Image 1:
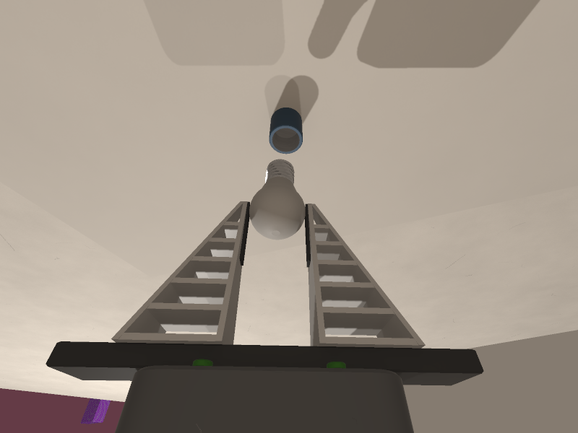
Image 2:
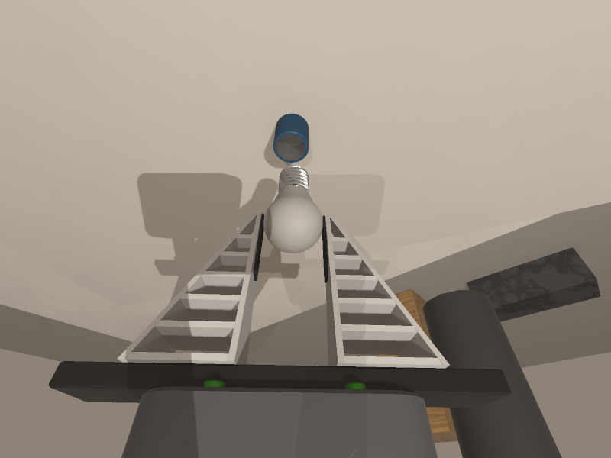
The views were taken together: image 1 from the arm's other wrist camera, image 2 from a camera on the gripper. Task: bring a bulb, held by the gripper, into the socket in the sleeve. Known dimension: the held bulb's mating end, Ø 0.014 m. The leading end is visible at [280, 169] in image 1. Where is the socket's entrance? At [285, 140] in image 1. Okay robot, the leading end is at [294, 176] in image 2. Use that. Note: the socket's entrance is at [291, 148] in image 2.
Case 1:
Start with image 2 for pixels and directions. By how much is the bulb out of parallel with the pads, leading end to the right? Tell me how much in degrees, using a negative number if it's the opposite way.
-1

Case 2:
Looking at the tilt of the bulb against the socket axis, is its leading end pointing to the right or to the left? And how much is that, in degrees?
Left, 1°

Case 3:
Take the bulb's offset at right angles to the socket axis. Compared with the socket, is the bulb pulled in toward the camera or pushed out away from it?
Pulled in

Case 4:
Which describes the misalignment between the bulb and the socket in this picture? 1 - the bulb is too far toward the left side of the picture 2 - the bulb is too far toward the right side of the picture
2

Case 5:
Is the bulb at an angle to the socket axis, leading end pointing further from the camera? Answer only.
No

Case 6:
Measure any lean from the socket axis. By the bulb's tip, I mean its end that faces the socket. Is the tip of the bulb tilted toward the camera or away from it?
toward
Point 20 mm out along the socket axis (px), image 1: [285, 163]
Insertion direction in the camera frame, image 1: [0.01, -0.76, 0.65]
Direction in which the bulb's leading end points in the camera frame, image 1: [0.02, -0.73, 0.68]
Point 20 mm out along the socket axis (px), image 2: [289, 171]
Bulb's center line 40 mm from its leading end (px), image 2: [292, 245]
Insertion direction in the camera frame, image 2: [0.00, -0.75, 0.66]
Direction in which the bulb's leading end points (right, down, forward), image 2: [-0.01, -0.77, 0.63]
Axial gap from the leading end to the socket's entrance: 24.6 mm
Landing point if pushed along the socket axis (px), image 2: [295, 146]
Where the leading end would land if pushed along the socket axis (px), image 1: [281, 141]
